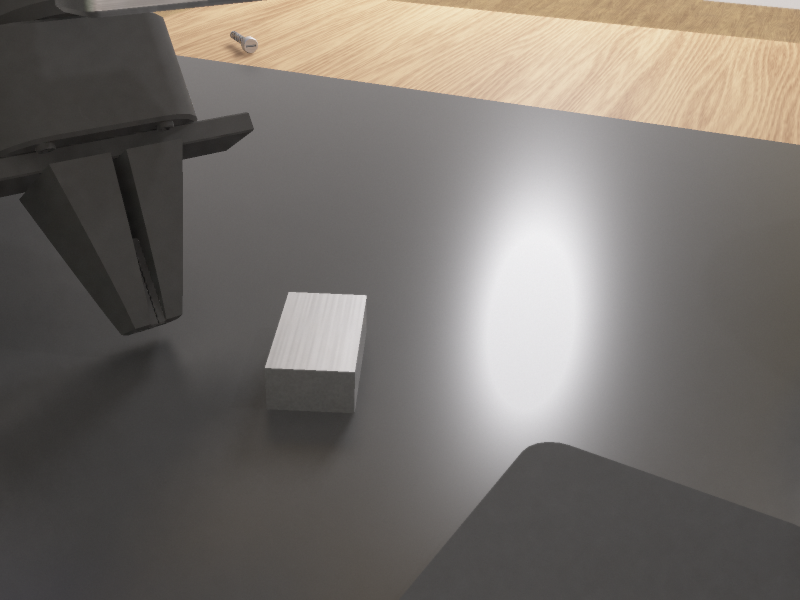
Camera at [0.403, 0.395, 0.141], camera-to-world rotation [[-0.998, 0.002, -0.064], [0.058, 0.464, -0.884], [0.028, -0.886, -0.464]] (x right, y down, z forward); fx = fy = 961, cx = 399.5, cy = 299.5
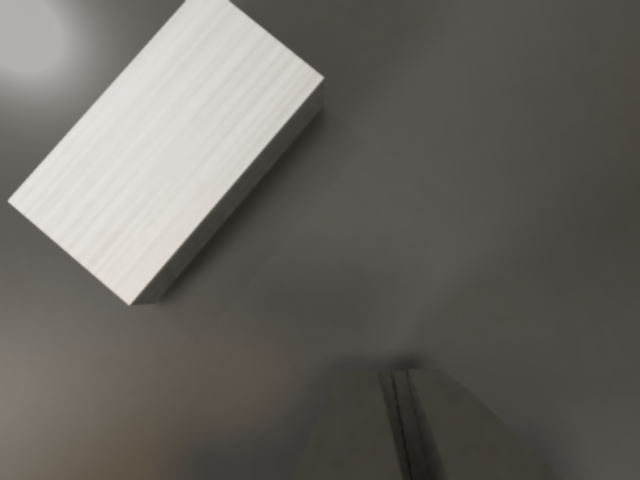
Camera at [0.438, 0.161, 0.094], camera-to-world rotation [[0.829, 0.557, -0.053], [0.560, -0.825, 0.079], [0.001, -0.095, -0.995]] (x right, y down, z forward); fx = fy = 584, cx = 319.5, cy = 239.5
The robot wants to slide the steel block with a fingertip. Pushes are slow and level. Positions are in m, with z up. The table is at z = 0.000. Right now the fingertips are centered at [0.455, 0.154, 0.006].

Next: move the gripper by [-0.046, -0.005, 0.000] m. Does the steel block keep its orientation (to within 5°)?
No.
